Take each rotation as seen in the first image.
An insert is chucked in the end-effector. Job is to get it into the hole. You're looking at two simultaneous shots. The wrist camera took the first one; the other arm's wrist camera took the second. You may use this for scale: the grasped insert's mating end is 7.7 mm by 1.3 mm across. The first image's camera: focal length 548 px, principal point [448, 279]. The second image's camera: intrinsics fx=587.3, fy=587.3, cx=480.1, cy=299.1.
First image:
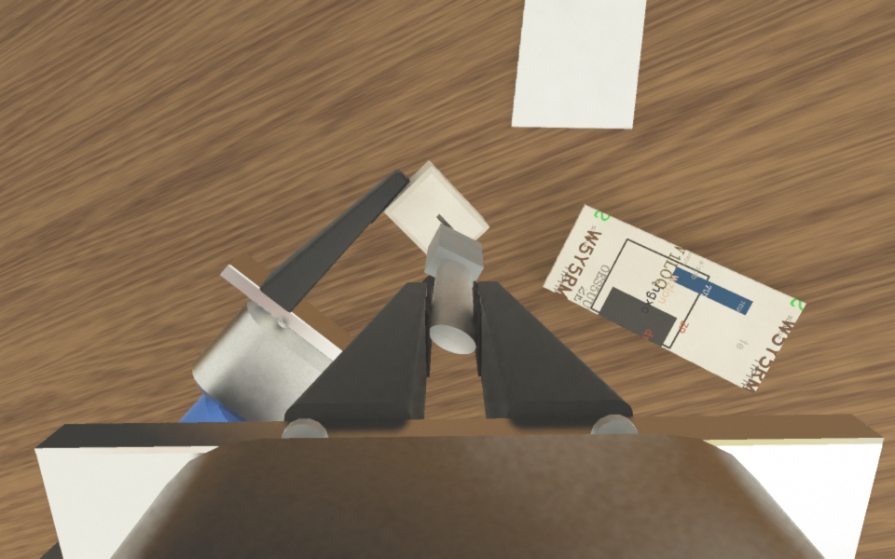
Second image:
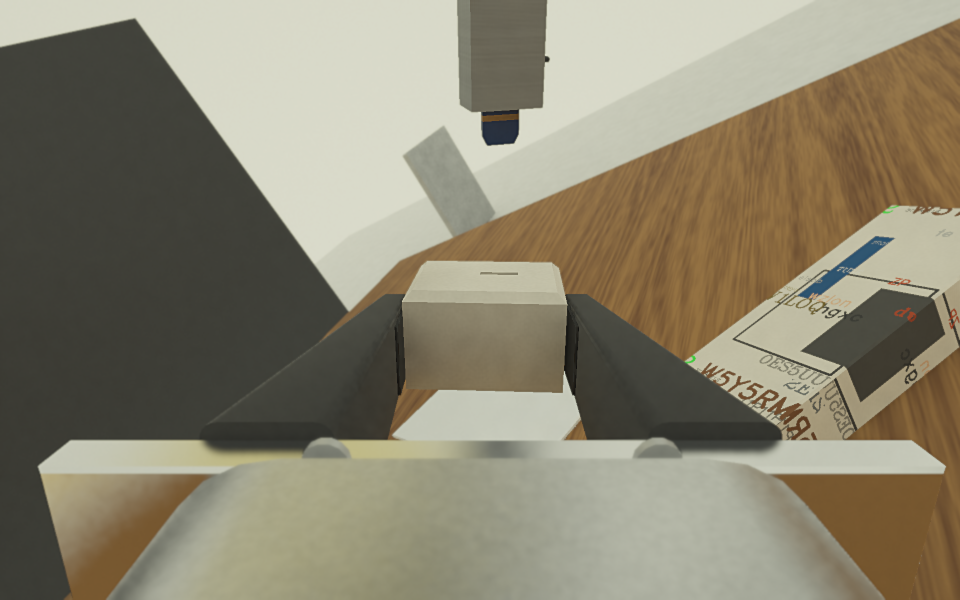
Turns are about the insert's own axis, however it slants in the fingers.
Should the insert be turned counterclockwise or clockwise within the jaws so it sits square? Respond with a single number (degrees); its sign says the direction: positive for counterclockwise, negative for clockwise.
28
